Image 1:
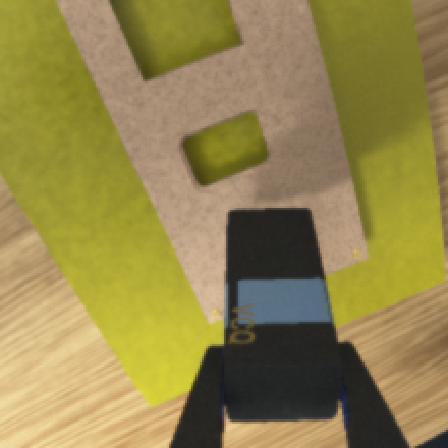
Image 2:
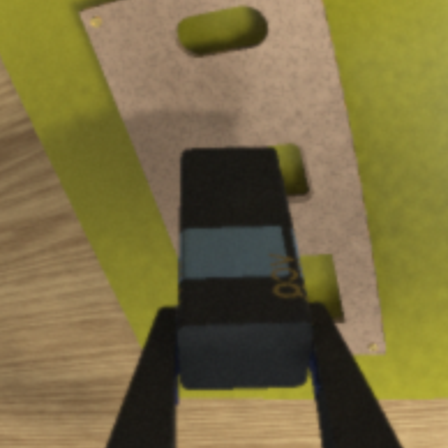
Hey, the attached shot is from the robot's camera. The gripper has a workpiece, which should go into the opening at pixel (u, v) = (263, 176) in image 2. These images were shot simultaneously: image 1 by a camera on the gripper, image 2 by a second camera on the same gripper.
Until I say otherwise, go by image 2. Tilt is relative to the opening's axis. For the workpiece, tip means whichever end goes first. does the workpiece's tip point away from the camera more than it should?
yes
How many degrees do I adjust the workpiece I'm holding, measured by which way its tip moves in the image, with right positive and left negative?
14.2°
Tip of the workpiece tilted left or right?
Left
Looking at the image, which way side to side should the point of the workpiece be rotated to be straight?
Right
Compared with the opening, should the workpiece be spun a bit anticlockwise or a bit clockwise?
anticlockwise
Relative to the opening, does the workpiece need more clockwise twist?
No.
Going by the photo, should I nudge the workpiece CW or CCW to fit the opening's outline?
Nudge it 15.0° CCW.
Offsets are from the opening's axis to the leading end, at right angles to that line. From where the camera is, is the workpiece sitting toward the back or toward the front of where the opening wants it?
front
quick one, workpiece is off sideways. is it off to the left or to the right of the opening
to the left
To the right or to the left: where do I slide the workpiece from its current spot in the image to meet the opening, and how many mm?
To the right, 11.6 mm
